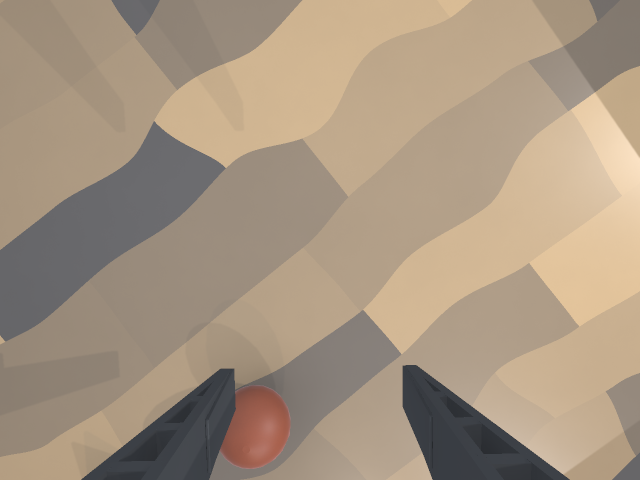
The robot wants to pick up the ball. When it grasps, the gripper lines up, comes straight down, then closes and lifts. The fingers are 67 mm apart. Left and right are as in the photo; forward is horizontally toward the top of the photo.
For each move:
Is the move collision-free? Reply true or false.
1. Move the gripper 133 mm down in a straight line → false
